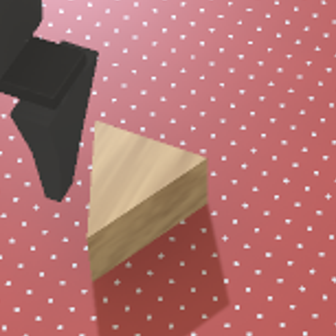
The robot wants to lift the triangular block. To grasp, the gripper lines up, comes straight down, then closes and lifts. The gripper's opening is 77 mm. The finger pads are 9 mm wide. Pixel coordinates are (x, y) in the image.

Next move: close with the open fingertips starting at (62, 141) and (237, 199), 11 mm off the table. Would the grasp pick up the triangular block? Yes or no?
Yes
